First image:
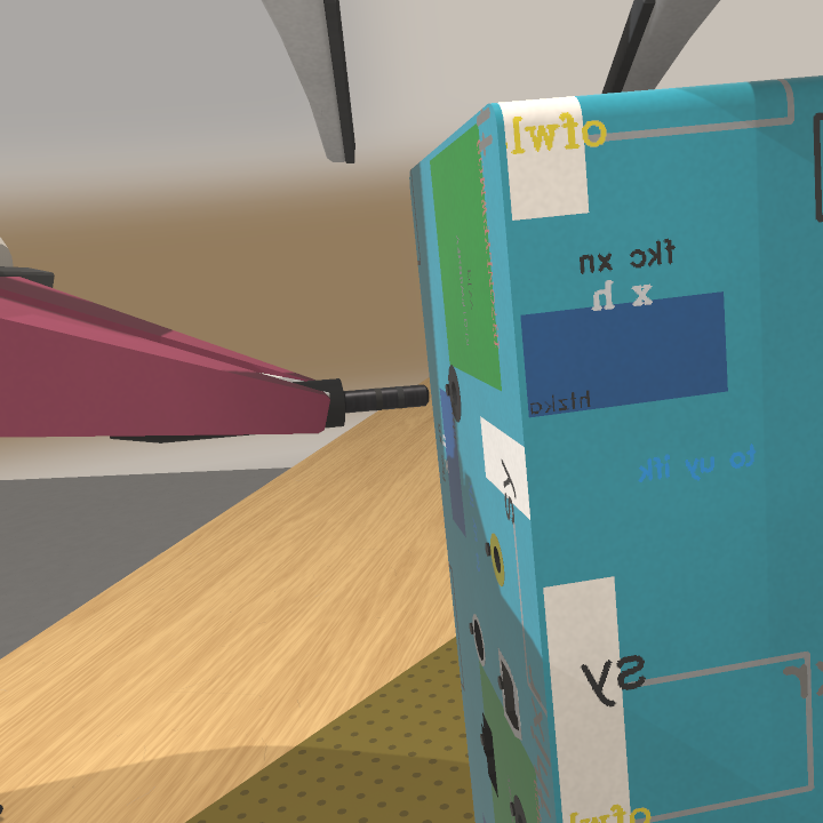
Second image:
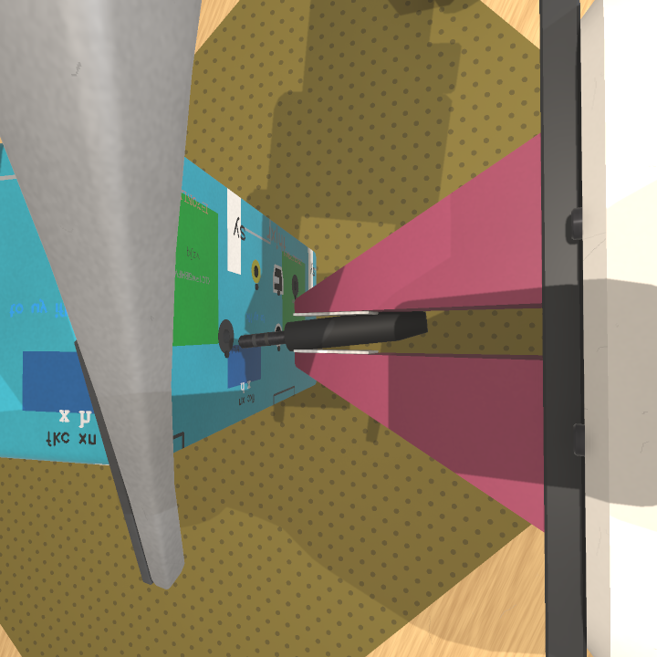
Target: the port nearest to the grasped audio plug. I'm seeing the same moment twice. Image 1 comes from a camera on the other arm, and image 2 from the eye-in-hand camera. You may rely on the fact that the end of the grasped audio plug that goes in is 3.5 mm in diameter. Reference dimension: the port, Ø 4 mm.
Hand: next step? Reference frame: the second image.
Swing the grasped audio plug's tail end 6° down in the image and 3° farther from the camera, pivoting on its leading end. Shift the grasped audio plug 1.5 mm up in the image. Then slide it straight in.
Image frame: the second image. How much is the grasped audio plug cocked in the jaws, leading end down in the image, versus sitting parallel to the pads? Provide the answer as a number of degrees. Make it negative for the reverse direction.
6
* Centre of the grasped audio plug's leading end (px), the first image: (427, 395)
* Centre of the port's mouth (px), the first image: (454, 393)
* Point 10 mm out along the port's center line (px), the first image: (392, 401)
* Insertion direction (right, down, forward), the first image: [0.98, -0.13, 0.13]
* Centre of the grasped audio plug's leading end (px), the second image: (240, 342)
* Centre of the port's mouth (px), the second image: (226, 336)
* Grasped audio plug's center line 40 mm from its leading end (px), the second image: (390, 325)
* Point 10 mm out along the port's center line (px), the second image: (261, 336)
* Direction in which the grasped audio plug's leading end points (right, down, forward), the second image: [-0.96, 0.11, 0.27]
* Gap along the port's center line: 4.2 mm
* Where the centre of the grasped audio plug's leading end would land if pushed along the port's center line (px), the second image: (226, 342)
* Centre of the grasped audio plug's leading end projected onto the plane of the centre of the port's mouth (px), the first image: (452, 391)
